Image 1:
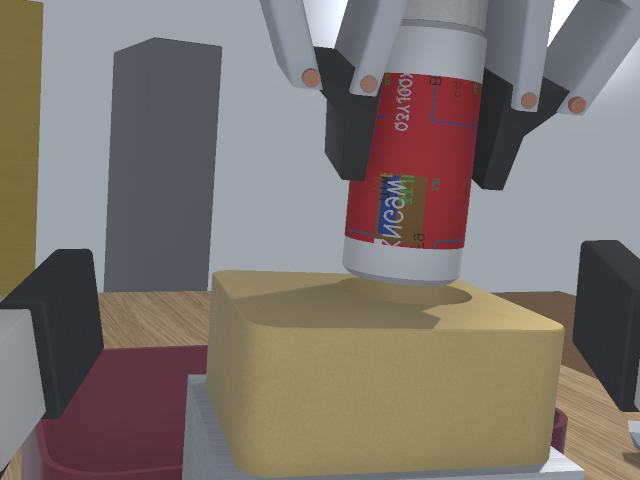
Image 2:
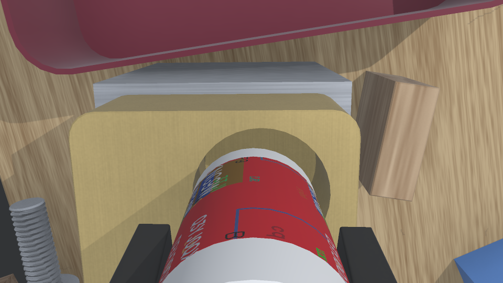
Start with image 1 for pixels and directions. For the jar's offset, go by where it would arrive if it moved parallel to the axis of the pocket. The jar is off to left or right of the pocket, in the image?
Left
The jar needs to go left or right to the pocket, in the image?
Right
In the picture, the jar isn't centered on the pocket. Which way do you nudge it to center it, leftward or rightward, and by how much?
Rightward, 1.5 mm
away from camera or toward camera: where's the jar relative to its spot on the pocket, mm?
toward camera, 2.2 mm
